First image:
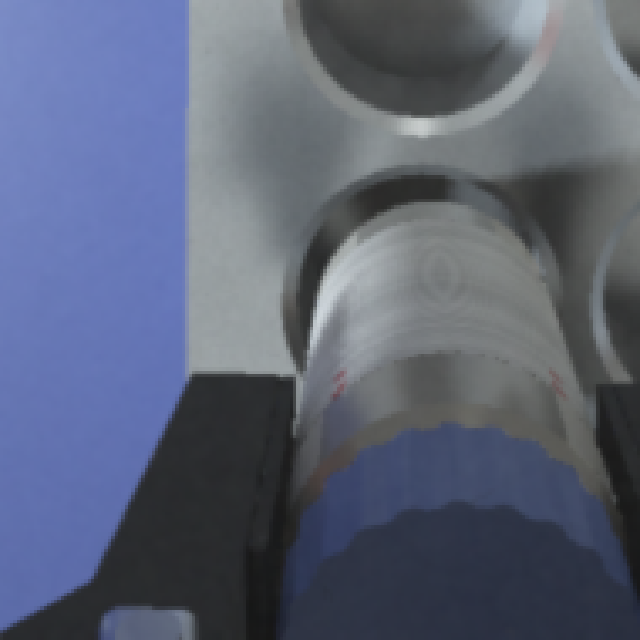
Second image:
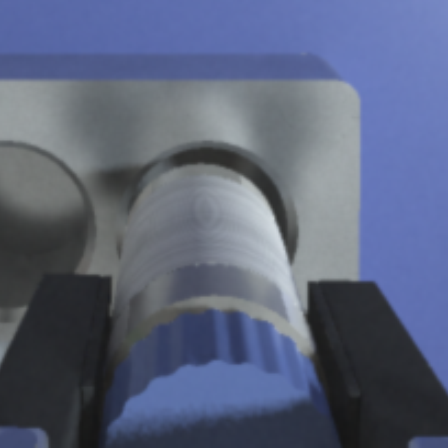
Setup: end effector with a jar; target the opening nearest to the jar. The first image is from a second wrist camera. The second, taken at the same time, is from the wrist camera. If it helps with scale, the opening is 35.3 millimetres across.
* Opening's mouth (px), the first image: (422, 304)
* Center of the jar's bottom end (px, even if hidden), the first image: (432, 312)
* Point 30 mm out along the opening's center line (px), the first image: (428, 410)
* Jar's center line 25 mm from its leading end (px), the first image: (439, 400)
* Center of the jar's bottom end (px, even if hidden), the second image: (200, 236)
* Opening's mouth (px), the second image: (206, 232)
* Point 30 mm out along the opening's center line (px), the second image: (213, 303)
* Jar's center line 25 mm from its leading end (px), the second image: (205, 294)
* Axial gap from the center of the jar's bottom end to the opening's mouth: 2.3 mm
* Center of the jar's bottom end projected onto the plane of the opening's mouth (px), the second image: (200, 231)
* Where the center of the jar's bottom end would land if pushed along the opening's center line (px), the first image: (432, 305)
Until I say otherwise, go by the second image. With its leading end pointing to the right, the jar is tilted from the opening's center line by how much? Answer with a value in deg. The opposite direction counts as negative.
0
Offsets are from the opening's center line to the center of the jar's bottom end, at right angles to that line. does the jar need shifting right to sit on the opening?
yes
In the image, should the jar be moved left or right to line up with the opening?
Right
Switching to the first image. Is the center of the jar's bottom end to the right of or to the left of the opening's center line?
Right
